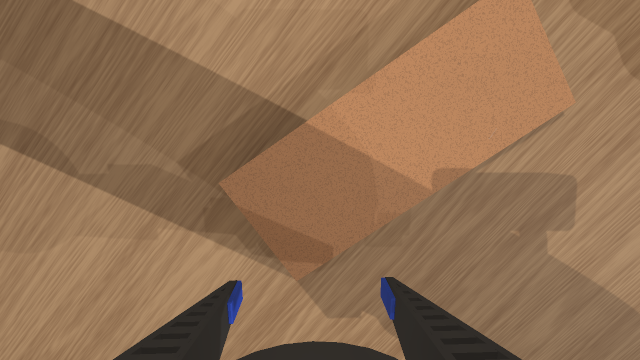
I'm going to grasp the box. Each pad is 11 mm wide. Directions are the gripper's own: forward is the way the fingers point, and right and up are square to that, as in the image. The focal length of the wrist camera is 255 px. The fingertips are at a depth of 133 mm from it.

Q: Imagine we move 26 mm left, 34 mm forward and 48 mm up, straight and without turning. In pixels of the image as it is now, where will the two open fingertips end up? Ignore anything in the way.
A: (208, 184) and (326, 183)

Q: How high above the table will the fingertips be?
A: 9 mm

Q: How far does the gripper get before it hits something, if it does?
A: About 40 mm
